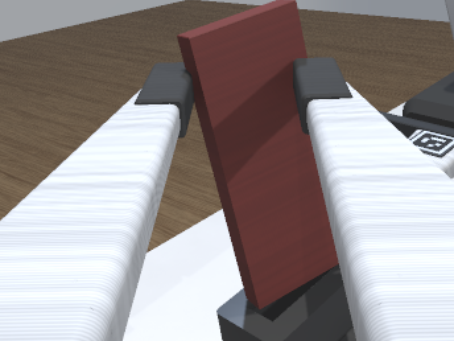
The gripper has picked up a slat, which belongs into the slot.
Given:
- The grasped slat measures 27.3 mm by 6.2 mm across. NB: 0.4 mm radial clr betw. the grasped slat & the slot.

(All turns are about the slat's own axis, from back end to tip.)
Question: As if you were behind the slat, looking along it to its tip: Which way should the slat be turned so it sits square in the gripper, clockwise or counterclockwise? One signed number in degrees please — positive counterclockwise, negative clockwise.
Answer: -32

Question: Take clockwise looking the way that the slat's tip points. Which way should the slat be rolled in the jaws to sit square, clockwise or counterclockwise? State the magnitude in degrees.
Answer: 32° clockwise
